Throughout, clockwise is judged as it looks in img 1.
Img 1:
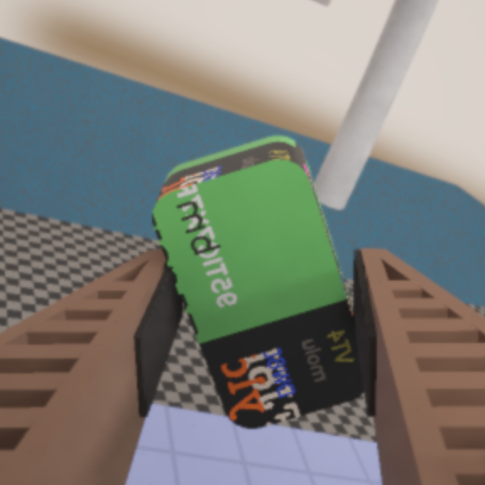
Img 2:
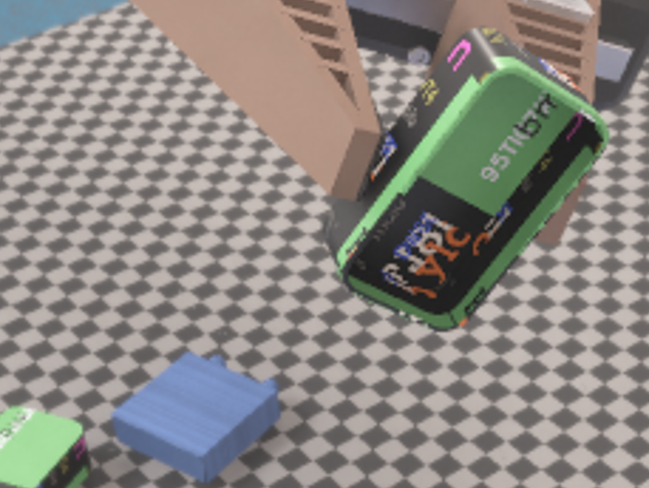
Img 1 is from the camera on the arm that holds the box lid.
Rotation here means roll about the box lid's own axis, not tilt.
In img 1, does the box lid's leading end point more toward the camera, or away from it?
Away

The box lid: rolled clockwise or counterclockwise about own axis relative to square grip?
Counterclockwise
